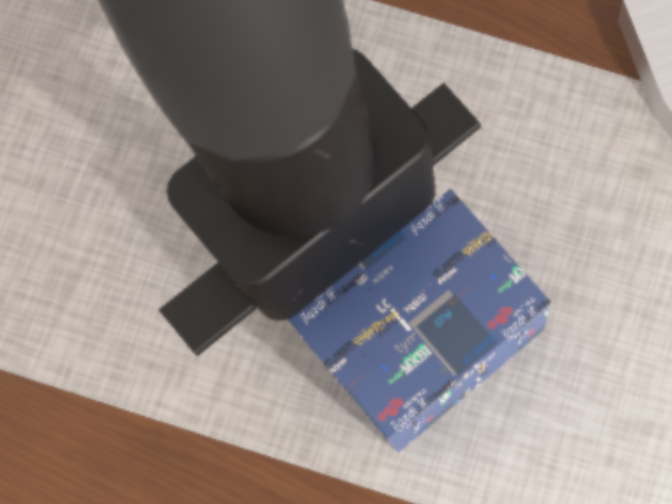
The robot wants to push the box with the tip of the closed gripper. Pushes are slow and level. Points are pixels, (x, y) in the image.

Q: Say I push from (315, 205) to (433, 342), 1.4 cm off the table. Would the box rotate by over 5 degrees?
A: No.
